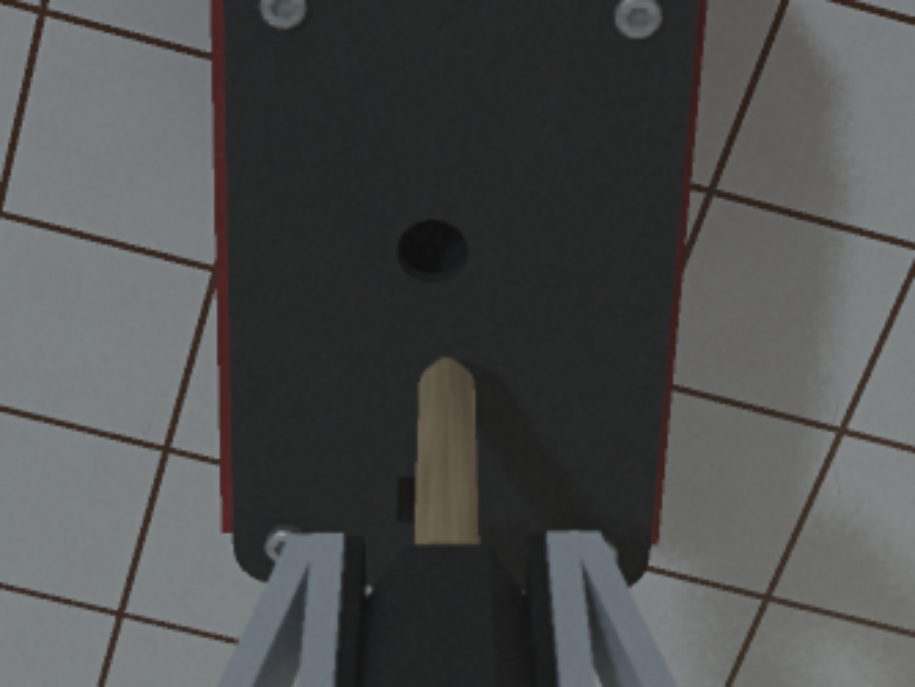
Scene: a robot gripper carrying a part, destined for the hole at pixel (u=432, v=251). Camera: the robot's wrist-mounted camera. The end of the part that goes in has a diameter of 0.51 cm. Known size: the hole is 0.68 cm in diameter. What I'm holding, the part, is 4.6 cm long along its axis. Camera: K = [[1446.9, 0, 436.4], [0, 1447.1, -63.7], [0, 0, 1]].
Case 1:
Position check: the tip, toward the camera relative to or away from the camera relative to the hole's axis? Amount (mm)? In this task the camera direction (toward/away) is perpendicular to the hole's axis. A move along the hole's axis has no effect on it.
Away, 10.1 mm
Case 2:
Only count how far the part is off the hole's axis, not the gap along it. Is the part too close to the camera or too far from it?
Too far
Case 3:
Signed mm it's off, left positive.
-1.5 mm
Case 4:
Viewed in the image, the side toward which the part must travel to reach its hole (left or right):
Left
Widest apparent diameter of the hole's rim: 71 px
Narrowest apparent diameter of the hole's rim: 63 px
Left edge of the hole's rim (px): (396, 251)
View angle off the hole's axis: 30°
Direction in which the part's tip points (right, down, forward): [0.01, -0.31, 0.95]
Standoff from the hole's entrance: 3.7 mm
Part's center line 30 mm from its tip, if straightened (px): (446, 600)
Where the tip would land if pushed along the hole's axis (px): (447, 343)
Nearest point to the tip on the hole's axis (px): (432, 272)
